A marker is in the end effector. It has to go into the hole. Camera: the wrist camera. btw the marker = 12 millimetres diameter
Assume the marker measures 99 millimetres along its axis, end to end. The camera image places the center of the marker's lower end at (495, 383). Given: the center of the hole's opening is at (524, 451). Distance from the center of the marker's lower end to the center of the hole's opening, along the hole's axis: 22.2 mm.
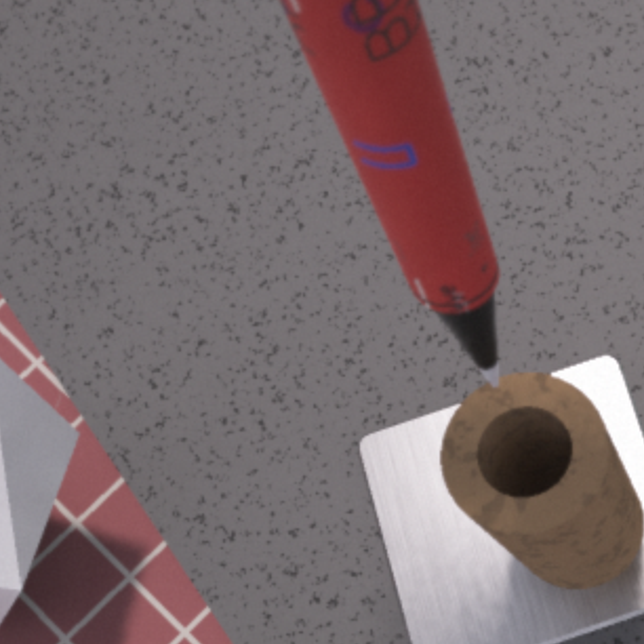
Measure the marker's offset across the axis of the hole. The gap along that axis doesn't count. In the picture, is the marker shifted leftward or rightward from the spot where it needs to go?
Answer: It's shifted rightward.
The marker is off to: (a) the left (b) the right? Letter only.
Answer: b
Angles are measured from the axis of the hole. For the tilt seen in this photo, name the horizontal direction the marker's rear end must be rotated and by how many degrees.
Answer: Left, 4°
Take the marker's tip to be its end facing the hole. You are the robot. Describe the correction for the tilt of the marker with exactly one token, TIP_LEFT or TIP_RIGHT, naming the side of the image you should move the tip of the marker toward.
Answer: TIP_RIGHT
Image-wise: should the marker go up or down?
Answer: Down
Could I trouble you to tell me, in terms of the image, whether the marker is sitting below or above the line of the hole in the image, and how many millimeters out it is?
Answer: Above, 4 mm
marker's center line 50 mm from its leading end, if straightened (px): (369, 201)
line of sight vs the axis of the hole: 24°
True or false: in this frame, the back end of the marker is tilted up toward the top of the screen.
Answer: True
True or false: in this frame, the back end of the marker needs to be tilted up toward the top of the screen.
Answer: False
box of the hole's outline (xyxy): [477, 406, 572, 497]
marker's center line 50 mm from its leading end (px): (407, 149)
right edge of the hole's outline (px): (572, 451)
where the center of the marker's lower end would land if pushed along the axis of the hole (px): (529, 432)
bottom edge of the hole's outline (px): (522, 497)
